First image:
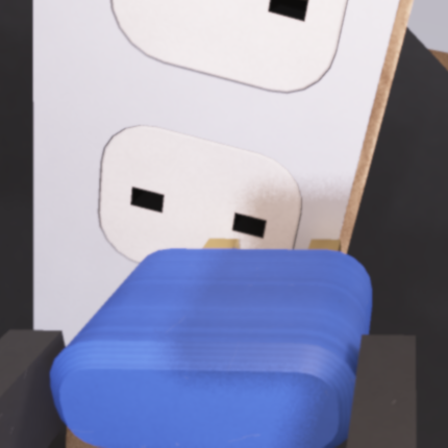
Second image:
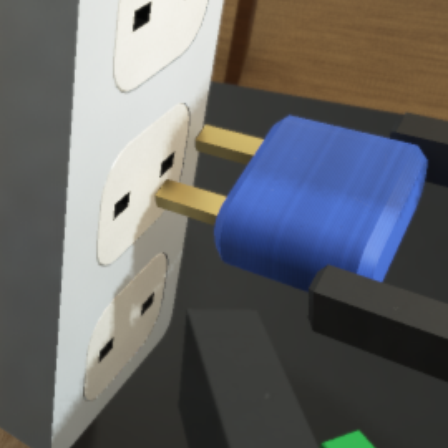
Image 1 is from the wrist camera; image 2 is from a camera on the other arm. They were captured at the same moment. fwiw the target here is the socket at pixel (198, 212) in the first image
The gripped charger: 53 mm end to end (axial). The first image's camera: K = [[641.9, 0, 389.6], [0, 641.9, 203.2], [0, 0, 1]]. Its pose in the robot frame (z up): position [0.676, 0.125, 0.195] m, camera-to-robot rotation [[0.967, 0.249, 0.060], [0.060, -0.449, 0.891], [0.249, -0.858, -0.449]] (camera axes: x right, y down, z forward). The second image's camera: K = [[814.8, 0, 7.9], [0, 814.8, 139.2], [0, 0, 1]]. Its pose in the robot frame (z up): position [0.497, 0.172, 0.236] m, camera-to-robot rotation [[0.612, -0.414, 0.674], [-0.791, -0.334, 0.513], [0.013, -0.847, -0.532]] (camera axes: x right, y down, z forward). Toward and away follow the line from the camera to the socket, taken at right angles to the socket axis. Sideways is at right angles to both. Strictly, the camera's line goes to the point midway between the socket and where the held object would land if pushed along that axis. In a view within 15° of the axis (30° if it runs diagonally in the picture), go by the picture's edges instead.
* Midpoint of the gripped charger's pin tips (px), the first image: (275, 246)
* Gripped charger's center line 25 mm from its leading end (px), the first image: (248, 305)
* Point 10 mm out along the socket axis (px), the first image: (182, 235)
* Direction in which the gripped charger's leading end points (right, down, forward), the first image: [0.03, -0.36, 0.93]
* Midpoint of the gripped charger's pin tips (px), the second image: (180, 163)
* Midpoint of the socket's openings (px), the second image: (145, 184)
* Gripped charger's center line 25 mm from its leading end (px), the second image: (274, 191)
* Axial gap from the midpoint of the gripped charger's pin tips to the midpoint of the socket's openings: 0.7 mm
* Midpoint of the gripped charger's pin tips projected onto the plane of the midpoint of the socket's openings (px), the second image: (177, 163)
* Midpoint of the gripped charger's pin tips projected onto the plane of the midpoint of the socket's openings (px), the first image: (276, 244)
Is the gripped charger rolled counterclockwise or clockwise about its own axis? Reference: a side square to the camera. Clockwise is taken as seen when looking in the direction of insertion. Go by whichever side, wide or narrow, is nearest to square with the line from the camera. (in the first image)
Counterclockwise
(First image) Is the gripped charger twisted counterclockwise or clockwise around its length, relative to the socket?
Counterclockwise
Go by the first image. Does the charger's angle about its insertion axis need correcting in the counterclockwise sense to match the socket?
No.
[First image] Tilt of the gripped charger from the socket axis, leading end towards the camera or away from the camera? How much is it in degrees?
5° away
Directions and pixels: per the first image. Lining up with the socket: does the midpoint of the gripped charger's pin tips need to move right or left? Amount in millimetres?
17.6 mm left
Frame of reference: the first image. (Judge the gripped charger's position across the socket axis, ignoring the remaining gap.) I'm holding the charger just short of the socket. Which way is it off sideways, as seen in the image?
Right.
